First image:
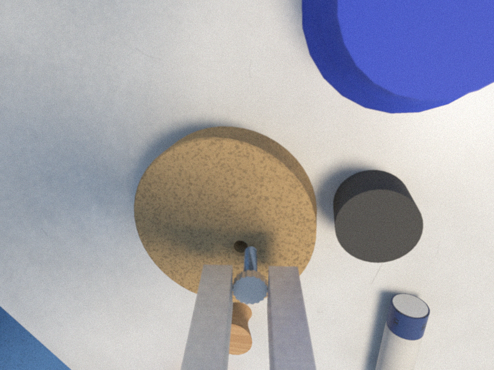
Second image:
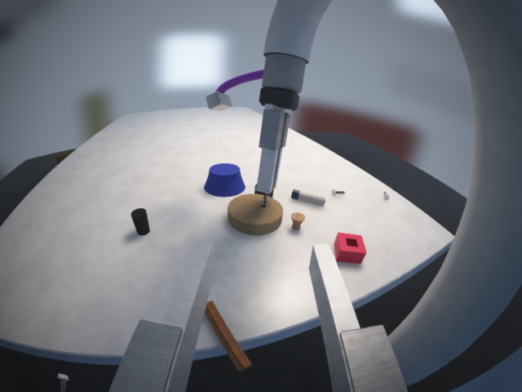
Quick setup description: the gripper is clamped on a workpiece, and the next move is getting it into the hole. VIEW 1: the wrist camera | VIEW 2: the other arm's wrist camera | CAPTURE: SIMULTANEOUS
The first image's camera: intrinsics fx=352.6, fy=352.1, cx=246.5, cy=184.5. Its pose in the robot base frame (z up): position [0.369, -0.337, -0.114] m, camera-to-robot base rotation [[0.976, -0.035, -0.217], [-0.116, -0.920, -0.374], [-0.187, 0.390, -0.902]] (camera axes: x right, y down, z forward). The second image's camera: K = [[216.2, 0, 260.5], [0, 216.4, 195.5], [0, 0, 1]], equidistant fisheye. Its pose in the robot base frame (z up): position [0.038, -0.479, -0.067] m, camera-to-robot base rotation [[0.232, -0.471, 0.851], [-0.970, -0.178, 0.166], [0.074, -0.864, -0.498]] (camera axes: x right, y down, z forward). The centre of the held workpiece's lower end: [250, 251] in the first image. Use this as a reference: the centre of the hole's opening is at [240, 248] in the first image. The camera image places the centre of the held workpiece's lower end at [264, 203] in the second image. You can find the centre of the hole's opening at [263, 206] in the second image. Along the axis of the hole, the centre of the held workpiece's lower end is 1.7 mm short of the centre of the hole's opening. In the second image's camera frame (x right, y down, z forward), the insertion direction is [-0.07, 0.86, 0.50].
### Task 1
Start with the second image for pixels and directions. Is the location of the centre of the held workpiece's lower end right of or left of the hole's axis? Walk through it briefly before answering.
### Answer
Leading end at [264, 203], hole at [263, 206]
Gap along the axis ≈ 1.7 mm
Pushed straight in, it lands at [264, 204]
Its miss has a component of 1.0 px right
Scale that way ≈ 0.61 px/mm
Offset = 1.0 / 0.61 = 1.6 mm
=> right
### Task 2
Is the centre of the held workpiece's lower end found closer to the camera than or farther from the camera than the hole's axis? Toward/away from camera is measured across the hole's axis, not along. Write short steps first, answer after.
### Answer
The second image: leading end at [264, 203], hole at [263, 206]
The first image: leading end at [250, 251], hole at [240, 248]
Let g be the gap along the axis, d the offset away from the second image's camera, and s the offset to the right in the second image
s ≈ 1.7 mm
In the second image it looks 4.2 mm out along the axis: 0.84 g + 0.54 d = 4.2
In the first image it looks -0.3 mm out along the axis: 0.58 g - 0.46 d + 0.67 s = -0.3
Solving: g = 1.7 mm, d = 5.2 mm
=> farther
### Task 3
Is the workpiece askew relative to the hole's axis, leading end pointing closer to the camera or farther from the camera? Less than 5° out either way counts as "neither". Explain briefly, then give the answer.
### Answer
If it were straight, the workpiece would be seen about 58° from end-on
It's seen about 67° from end-on
Its tail end leans 67 - 58 = 9° farther from the camera, so its leading end points closer to the camera
=> closer
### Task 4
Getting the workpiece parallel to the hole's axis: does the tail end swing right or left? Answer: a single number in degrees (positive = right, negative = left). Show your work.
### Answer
Leading end at [264, 203]
10 mm back along its center line: [265, 197]
If it were straight, that would be at [264, 198]
The difference has a component of 0.3 px right
At about 0.62 px/mm, that's 0.3 / 0.62 = 0.5 mm
Its tail end leans asin(0.5 / 10) = 3° that way, so its leading end points left
=> -3
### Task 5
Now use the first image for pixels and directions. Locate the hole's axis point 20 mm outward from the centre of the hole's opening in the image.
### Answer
[230, 273]
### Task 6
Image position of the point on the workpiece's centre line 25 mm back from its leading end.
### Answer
[250, 286]
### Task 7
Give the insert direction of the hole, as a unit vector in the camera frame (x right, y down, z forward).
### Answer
[0.19, -0.39, 0.90]
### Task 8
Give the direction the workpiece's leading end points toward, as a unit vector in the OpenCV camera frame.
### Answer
[0.02, -0.40, 0.92]
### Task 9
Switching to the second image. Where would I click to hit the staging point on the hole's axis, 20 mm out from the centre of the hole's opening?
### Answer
[264, 195]
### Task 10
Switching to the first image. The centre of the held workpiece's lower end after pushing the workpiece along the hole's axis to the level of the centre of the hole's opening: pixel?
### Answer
[251, 249]
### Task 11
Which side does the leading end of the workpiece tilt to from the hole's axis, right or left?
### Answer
left
